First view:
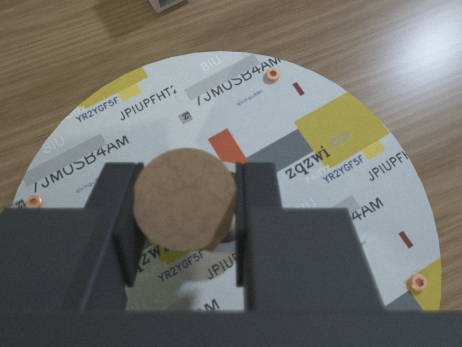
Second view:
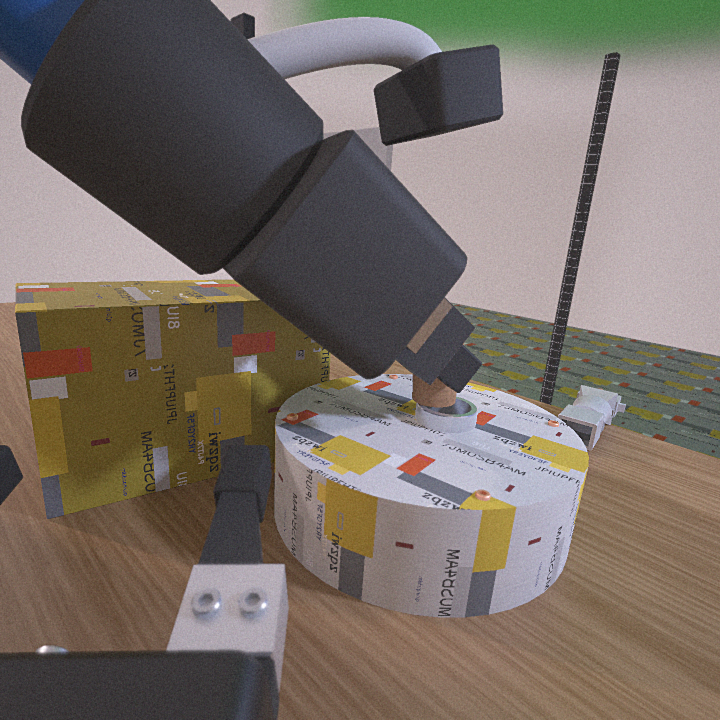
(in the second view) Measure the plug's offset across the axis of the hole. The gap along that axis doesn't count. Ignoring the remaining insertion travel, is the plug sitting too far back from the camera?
Yes.

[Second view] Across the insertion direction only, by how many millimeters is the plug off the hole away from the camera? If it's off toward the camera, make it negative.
+4 mm

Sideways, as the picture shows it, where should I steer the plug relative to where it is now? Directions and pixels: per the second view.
Further right
